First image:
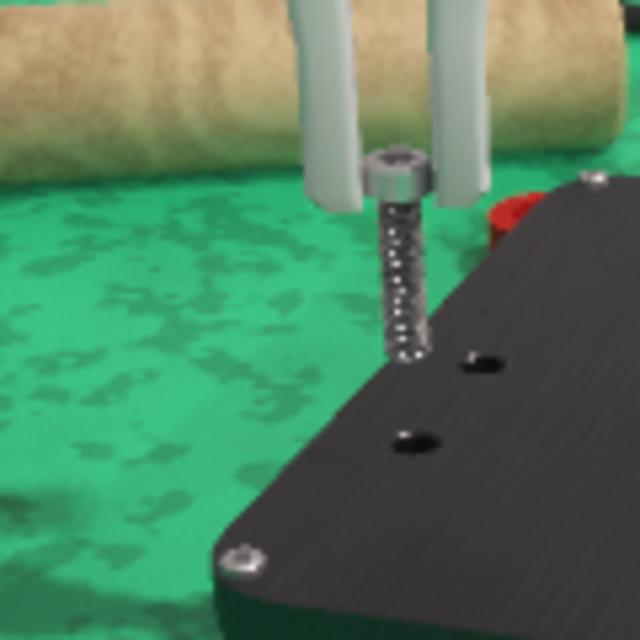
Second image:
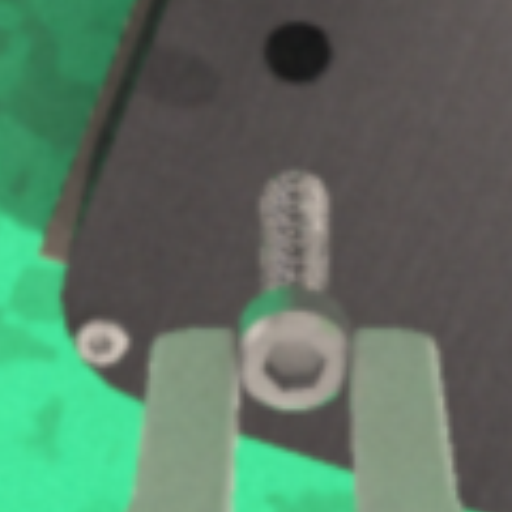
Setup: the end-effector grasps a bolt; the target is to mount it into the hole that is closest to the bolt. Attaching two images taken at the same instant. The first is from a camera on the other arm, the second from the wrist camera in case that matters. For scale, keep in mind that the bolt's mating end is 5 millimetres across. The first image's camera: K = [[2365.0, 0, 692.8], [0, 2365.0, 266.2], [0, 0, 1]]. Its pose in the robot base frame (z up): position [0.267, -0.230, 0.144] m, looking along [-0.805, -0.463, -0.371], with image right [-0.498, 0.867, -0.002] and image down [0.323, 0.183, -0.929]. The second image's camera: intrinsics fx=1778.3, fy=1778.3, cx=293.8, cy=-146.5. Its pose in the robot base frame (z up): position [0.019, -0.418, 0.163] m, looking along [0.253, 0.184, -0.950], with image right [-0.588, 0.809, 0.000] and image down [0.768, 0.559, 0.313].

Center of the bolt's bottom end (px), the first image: [406, 352]
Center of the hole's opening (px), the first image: [415, 442]
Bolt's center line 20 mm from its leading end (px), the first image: [398, 181]
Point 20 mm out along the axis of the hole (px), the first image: [406, 281]
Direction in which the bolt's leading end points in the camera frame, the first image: [0.00, 0.93, 0.37]
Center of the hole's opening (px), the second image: [297, 54]
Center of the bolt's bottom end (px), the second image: [294, 196]
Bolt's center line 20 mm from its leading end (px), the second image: [294, 341]
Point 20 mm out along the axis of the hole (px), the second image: [297, 167]
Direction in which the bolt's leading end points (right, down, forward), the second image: [0.00, -0.31, 0.95]
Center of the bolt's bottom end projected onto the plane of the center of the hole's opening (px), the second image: [294, 117]
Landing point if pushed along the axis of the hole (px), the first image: [412, 465]

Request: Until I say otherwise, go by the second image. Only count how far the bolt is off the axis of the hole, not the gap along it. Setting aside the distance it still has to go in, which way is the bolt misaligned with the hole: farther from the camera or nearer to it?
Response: Farther

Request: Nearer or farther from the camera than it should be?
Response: farther
